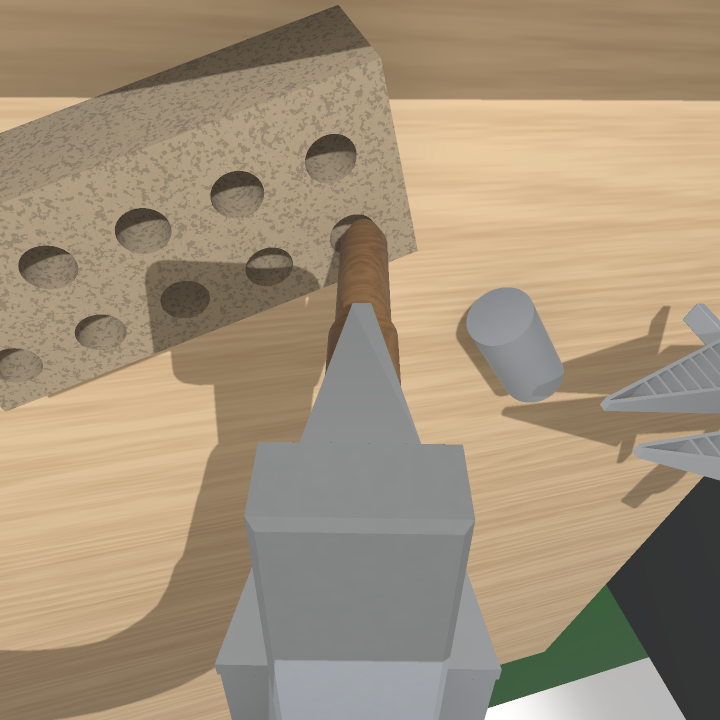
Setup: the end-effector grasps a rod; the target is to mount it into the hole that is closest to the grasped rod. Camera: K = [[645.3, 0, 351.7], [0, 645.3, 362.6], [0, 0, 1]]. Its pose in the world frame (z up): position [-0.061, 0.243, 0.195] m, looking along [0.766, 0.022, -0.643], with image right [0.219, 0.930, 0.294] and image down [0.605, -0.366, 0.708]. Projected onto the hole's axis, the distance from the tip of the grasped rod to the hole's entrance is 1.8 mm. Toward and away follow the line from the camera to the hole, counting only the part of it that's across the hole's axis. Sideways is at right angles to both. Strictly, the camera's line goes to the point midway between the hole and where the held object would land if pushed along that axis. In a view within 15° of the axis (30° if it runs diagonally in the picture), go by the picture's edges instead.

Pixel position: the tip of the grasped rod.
(363, 232)
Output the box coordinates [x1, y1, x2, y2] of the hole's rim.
[329, 214, 375, 254]
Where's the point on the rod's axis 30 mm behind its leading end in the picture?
(363, 282)
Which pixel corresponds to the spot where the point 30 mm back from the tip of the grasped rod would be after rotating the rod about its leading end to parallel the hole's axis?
(396, 295)
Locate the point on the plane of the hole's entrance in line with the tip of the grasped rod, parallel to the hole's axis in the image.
(362, 229)
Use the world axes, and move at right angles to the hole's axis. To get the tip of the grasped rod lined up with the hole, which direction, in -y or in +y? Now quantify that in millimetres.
-y, 3.3 mm
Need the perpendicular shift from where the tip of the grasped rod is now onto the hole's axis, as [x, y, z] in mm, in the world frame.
[0.8, -3.3, 0.0]
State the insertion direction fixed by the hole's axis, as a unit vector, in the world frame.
[0.00, 0.00, -1.00]
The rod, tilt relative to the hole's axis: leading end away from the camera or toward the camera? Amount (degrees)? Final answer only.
Away, 16°
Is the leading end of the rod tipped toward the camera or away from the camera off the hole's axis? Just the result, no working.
Away
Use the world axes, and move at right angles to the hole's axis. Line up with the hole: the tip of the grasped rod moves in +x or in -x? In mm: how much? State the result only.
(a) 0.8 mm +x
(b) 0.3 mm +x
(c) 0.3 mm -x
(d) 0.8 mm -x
a
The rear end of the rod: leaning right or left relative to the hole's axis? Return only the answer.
Left
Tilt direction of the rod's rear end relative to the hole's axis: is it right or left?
Left
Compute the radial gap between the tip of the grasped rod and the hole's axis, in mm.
3.3 mm
